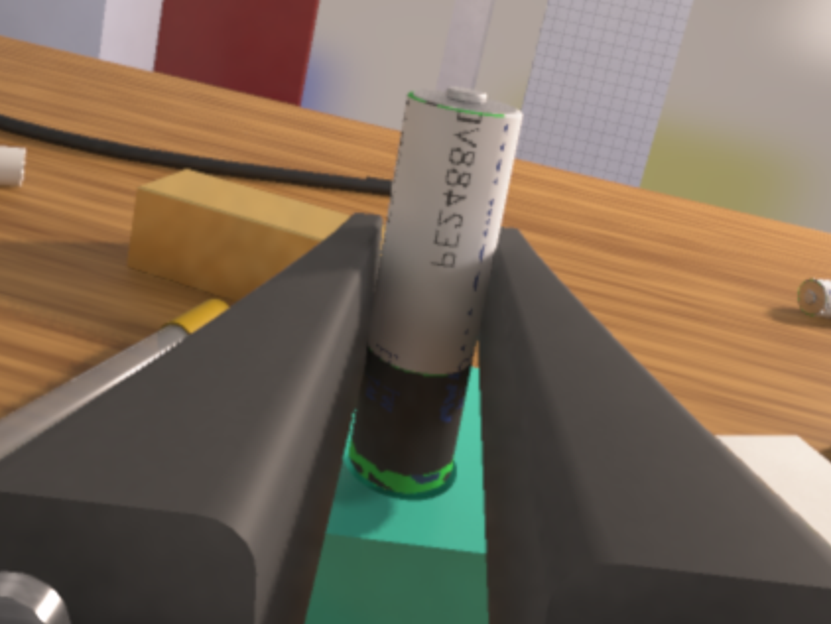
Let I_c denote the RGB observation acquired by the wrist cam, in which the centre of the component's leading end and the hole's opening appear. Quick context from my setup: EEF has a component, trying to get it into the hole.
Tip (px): x=399, y=459
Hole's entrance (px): x=400, y=459
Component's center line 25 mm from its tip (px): x=430, y=289
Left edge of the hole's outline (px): x=343, y=443
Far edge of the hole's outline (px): x=407, y=426
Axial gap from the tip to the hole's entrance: 3 mm
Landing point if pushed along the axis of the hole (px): x=394, y=480
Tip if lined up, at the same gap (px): x=404, y=438
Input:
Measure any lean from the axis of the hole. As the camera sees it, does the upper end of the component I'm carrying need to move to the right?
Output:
Yes
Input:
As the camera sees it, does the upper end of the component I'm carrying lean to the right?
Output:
No
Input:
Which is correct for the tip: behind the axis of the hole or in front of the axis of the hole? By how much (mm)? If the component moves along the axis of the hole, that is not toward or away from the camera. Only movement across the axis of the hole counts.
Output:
In front, 5 mm
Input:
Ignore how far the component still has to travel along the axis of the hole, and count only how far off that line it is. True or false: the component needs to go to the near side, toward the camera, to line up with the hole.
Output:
False
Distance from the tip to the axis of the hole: 5 mm
